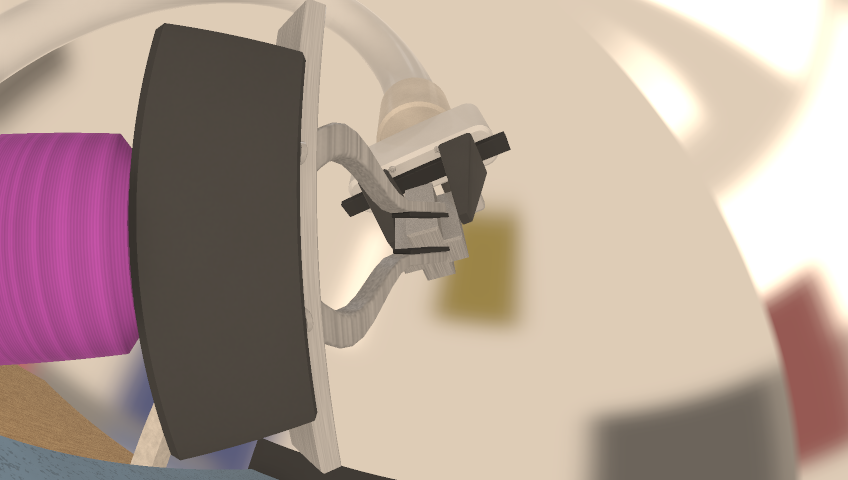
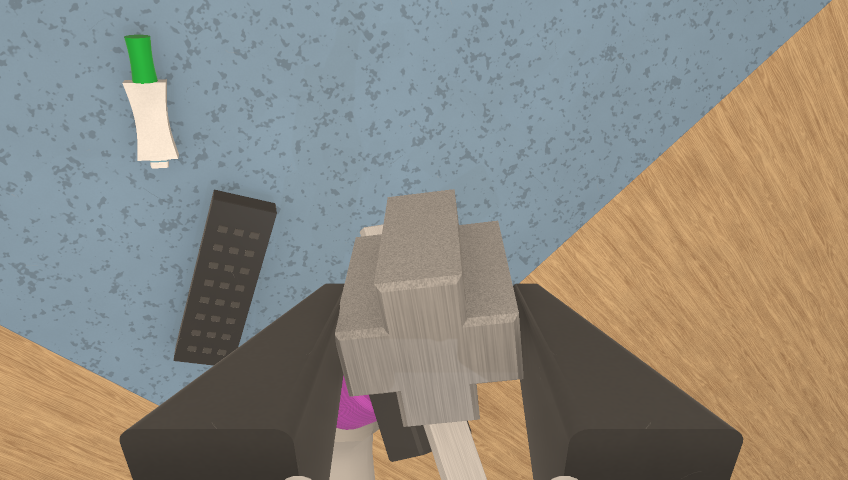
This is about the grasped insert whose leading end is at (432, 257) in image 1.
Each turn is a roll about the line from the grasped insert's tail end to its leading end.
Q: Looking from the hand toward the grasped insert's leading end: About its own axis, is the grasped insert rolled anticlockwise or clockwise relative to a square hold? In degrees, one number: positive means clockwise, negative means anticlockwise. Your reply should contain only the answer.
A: -7
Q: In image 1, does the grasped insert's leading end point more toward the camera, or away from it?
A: Toward
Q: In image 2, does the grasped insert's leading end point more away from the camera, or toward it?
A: Away
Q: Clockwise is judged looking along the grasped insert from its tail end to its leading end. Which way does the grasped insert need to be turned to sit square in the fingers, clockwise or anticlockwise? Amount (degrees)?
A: Clockwise, 7°
